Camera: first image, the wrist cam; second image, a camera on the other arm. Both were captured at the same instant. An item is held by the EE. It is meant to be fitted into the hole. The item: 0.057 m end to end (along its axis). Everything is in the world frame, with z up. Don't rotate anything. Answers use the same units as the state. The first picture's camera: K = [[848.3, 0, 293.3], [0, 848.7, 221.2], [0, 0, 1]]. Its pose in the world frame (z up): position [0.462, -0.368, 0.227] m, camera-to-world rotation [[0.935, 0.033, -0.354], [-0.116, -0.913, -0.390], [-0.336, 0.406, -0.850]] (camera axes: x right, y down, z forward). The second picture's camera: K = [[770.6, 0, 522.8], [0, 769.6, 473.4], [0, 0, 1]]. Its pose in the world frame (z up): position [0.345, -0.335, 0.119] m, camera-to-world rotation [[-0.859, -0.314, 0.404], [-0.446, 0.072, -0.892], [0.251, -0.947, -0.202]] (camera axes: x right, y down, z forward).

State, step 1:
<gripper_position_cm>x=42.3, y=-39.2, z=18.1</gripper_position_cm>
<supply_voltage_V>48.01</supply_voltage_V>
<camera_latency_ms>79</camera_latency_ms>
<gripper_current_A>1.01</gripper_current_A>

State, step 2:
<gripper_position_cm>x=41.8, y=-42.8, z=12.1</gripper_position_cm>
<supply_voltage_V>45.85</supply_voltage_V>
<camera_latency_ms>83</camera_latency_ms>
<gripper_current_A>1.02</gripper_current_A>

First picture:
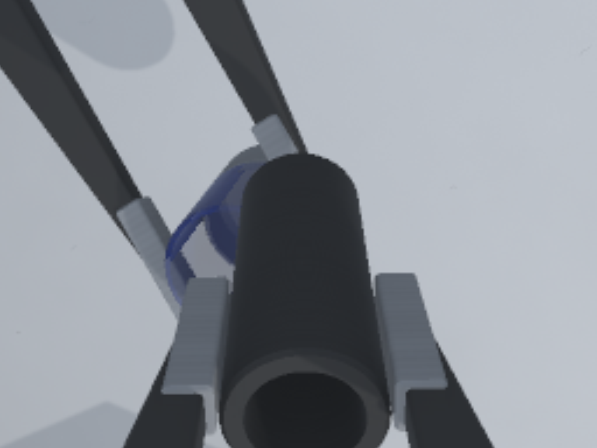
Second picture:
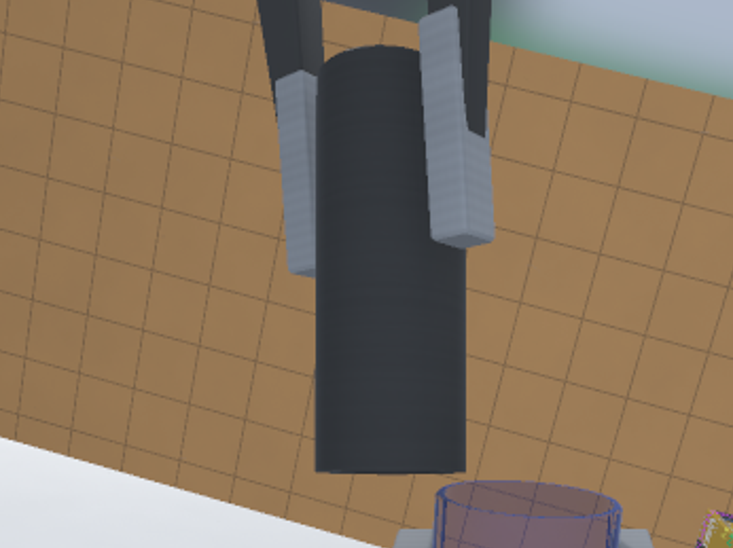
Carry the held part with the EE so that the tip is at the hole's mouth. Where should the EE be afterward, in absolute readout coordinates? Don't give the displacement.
x=40.2, y=-44.3, z=12.1
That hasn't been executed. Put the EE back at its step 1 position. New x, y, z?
x=42.3, y=-39.2, z=18.1
